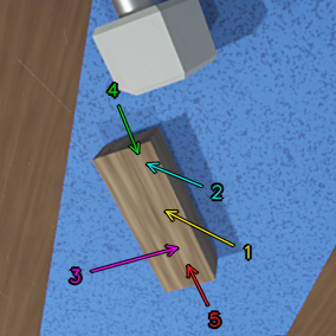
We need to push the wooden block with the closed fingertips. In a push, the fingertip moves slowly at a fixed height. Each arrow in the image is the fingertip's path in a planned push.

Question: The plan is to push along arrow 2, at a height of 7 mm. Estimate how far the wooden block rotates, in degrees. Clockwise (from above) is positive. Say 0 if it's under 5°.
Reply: -21
